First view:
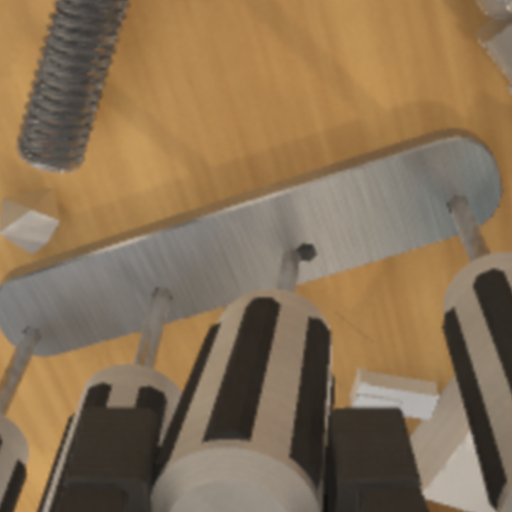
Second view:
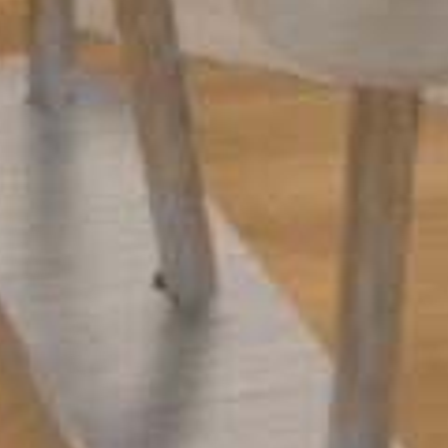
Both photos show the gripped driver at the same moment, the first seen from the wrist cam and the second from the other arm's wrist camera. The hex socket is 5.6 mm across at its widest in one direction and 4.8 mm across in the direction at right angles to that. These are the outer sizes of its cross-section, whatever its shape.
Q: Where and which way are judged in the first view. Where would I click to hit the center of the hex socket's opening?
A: (306, 252)
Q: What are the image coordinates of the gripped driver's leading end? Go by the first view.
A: (292, 257)
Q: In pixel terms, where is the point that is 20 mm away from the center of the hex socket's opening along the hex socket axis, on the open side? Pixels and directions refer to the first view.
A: (307, 294)
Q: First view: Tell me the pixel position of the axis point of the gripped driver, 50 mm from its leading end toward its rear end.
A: (273, 343)
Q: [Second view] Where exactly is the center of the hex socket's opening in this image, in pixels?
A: (180, 282)
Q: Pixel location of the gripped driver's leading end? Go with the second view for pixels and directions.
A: (193, 297)
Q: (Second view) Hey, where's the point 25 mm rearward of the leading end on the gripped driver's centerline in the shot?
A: (152, 57)
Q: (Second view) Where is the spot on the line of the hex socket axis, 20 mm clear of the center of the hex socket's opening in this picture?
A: (186, 83)
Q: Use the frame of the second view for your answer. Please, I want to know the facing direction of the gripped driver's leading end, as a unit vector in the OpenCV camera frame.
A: [0.22, 0.82, 0.53]
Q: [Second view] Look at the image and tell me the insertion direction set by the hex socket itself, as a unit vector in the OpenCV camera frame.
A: [0.05, 0.87, 0.49]
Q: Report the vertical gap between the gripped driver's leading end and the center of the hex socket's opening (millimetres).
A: 0 mm
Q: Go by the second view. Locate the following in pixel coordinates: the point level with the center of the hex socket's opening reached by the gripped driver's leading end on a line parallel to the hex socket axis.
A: (193, 302)
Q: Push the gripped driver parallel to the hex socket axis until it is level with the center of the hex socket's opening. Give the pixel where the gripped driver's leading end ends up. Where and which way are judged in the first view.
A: (291, 256)
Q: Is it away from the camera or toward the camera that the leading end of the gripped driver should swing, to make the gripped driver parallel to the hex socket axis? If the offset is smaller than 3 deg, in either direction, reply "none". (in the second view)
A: Toward
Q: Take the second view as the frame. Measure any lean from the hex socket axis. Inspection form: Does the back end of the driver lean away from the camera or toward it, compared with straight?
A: The back end leans 5° toward the camera.
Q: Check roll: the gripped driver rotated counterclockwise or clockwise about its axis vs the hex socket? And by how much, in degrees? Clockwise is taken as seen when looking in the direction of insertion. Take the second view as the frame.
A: Unclear from this view: somewhere between 32 deg clockwise and 3 deg clockwise. A closer look or another angle would help.
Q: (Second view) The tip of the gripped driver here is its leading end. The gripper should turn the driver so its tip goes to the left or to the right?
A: So the tip goes to the left.
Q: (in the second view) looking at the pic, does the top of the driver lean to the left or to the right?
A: left
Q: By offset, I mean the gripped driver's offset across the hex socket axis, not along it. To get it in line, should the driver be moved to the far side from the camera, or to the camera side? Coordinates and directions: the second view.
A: To the far side from the camera, 3 mm.
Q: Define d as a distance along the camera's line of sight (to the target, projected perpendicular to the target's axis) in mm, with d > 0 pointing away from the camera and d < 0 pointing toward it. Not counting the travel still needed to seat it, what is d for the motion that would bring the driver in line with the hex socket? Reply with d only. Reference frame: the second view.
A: 3
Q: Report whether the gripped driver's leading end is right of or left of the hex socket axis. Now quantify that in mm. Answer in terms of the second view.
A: Right, 1 mm
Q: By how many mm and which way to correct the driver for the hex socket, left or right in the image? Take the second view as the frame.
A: 1 mm left
